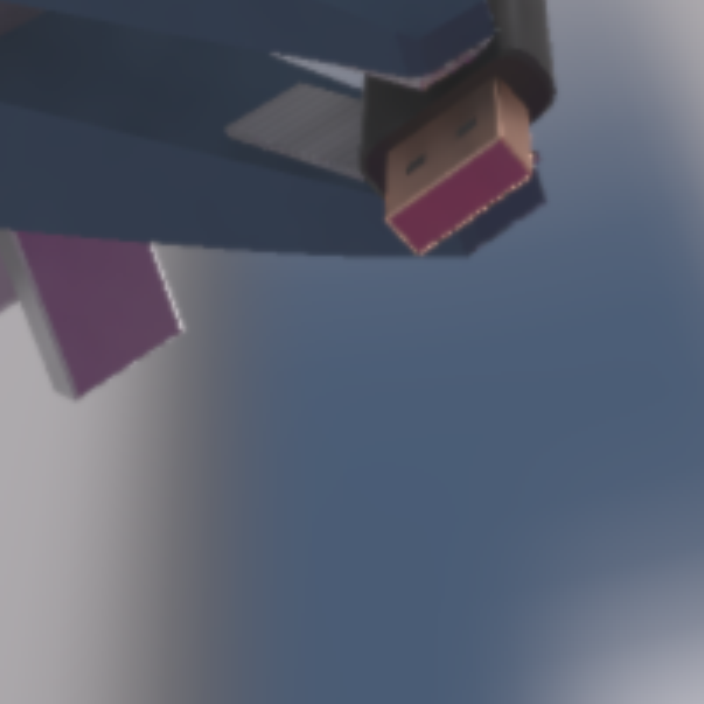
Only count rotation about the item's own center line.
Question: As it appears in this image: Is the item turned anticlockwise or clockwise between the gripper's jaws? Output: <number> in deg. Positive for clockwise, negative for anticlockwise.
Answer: -23
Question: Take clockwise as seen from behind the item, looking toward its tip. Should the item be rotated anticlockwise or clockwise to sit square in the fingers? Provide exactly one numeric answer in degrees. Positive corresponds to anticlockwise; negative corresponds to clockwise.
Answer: 23
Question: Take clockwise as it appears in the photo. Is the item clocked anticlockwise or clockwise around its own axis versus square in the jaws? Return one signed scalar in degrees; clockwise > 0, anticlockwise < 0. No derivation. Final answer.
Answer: -23
